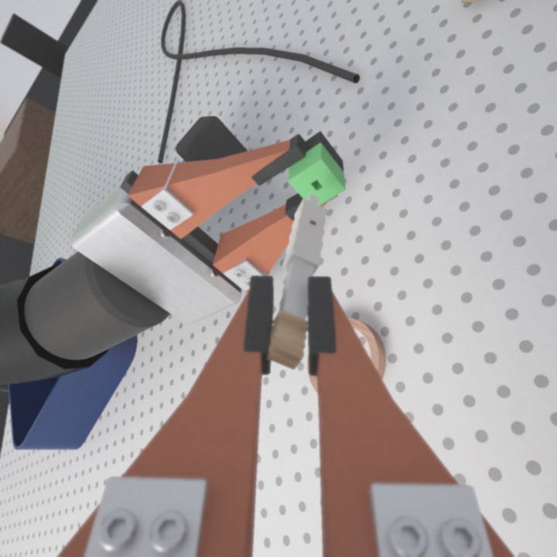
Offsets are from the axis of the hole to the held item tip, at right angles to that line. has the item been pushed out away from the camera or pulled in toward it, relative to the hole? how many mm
pulled in toward the camera, 2 mm
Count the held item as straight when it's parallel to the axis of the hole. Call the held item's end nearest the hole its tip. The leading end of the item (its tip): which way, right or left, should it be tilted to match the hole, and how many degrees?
Left, 5°
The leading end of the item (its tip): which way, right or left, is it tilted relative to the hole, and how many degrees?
Right, 5°
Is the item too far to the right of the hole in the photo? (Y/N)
N
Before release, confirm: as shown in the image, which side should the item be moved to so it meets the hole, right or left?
Right
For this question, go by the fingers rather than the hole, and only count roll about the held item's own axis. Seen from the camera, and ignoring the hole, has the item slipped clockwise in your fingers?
Yes
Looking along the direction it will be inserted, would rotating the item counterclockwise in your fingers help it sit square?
Yes
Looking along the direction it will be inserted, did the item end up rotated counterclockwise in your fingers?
No
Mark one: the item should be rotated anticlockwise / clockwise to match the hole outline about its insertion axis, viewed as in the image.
clockwise
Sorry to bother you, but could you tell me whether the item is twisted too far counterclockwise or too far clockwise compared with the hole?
Counterclockwise
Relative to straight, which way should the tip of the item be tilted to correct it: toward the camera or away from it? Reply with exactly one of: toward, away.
toward
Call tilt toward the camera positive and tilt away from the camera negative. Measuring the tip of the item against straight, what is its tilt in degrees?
-9°
